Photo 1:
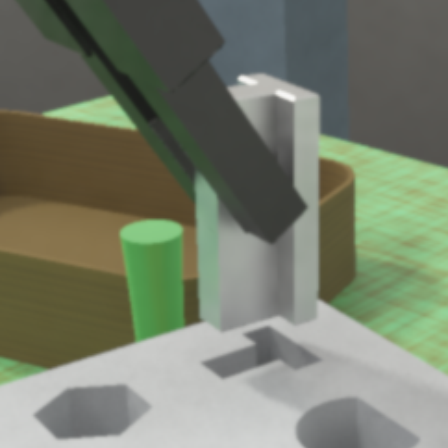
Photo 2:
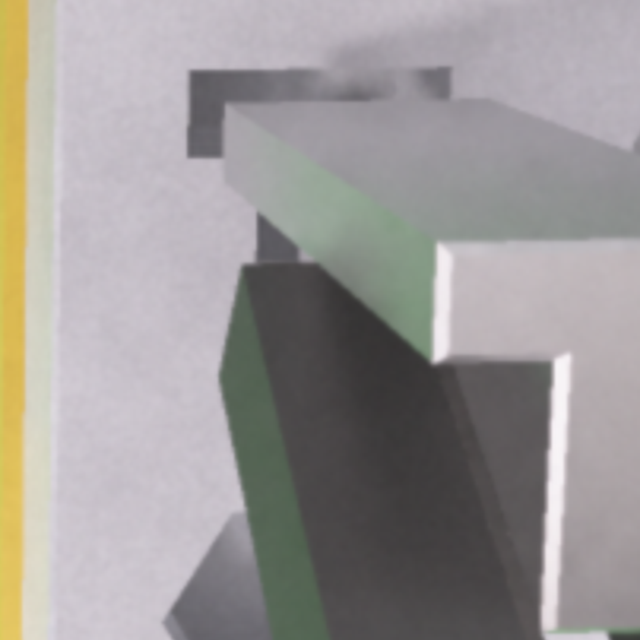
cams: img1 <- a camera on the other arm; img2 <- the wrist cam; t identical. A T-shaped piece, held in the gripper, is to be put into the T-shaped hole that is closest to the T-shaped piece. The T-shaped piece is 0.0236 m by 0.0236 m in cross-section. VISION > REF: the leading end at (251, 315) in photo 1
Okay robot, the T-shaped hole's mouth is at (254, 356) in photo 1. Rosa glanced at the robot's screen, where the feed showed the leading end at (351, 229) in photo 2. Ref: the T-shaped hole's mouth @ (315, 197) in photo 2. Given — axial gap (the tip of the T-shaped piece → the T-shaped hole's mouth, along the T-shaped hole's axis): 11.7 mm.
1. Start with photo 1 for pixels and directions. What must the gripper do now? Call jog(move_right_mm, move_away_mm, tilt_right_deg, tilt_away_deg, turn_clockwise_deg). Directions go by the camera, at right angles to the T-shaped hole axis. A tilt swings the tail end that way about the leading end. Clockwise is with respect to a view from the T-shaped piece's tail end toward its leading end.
jog(0.1, 0.2, -2, -1, 0)
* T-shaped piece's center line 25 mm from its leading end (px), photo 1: (249, 221)
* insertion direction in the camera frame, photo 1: [-0.01, 0.91, 0.42]
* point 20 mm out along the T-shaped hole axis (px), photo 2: (378, 251)
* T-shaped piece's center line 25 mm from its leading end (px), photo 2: (445, 299)
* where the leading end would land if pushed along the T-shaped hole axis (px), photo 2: (316, 199)
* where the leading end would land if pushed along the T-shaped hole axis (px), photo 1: (253, 356)
